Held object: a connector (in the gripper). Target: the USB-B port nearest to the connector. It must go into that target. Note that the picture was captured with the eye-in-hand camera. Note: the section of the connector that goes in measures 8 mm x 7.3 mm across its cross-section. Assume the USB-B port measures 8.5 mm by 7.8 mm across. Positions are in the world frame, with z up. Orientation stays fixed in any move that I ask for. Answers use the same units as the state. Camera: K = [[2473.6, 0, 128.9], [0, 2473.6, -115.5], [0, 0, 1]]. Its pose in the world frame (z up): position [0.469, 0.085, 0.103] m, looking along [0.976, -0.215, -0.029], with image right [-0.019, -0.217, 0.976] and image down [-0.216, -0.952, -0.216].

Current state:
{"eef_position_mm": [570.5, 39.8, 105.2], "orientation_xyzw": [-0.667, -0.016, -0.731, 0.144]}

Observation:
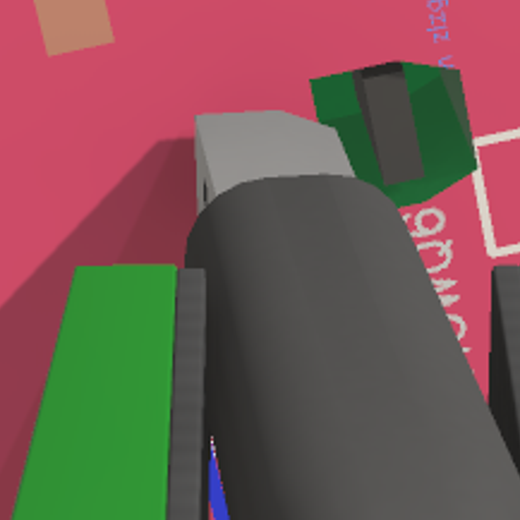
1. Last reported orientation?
[-0.667, -0.016, -0.731, 0.144]
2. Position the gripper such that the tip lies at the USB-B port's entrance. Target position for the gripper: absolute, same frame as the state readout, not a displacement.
[572.0, 40.2, 112.4]
